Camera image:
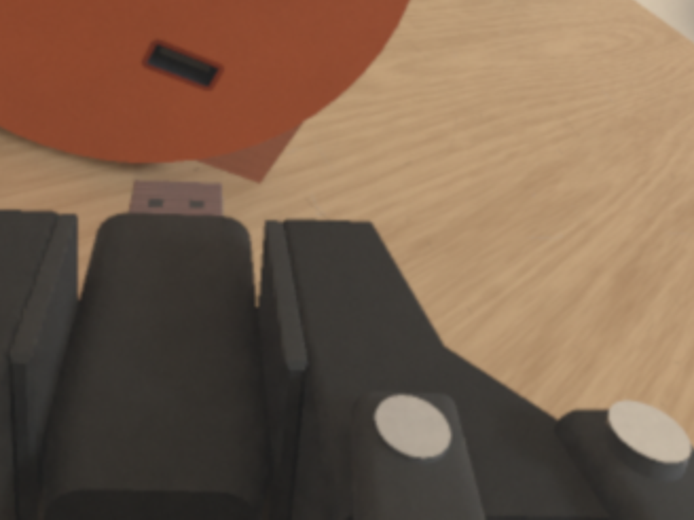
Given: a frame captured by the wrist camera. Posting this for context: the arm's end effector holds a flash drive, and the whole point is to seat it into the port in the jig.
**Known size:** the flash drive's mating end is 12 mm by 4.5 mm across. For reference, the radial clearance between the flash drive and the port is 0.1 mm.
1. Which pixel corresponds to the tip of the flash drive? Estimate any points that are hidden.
(177, 195)
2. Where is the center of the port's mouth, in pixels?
(183, 65)
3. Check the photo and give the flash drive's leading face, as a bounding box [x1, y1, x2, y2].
[133, 179, 222, 210]
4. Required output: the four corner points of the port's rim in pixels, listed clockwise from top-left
(156, 43), (220, 68), (208, 87), (145, 63)
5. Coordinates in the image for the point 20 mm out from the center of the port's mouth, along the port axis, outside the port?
(177, 141)
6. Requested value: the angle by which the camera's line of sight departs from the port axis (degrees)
36°
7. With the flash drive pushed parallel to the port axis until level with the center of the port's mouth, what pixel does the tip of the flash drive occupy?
(186, 59)
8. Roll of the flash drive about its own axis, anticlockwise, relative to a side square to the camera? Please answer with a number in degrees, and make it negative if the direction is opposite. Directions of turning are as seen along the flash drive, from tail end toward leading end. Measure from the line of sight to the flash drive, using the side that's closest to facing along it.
2
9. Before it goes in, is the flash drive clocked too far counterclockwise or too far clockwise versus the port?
counterclockwise
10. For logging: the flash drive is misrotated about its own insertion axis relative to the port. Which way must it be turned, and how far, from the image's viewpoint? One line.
clockwise 23 degrees
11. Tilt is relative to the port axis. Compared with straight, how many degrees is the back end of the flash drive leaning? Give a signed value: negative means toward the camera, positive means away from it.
-14°
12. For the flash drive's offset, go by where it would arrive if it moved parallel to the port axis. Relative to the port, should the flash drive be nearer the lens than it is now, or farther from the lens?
Farther
